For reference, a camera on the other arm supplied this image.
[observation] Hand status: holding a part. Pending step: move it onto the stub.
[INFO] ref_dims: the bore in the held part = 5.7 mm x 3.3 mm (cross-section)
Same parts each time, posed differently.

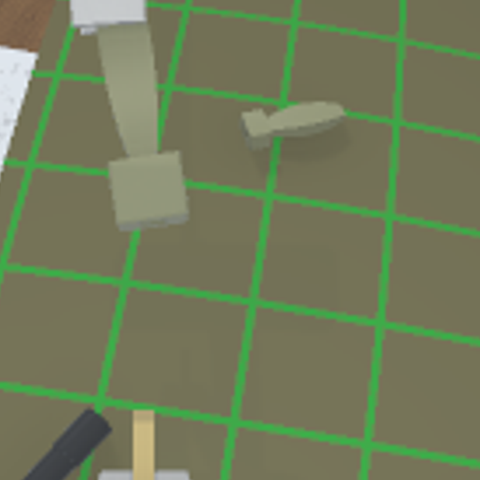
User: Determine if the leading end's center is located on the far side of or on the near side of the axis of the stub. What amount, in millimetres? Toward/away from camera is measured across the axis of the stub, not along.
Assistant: 0.0 mm
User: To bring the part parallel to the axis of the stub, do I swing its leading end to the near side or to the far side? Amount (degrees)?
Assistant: 14° to the far side
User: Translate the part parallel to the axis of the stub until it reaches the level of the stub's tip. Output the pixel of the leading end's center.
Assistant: (152,416)

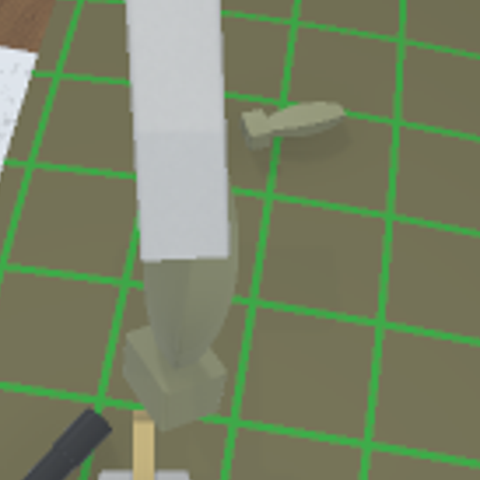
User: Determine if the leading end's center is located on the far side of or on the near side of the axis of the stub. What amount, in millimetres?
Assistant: 0.9 mm to the near side
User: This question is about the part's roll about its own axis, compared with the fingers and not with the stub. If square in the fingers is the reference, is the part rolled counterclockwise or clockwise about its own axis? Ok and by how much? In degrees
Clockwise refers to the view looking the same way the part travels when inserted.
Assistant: 31° counterclockwise
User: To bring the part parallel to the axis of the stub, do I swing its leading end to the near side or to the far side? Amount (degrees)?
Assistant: 32° to the near side
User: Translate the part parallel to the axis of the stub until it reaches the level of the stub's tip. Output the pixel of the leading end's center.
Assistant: (169,418)

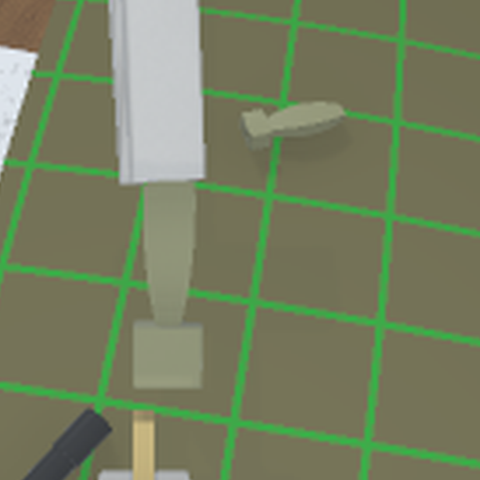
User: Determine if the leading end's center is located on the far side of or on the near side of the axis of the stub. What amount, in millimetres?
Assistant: 0.1 mm to the near side
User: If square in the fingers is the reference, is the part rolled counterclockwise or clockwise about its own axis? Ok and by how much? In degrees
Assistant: 8° clockwise
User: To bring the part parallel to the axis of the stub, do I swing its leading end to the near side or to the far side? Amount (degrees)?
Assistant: 9° to the far side
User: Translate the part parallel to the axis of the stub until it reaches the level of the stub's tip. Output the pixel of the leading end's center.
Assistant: (166,416)
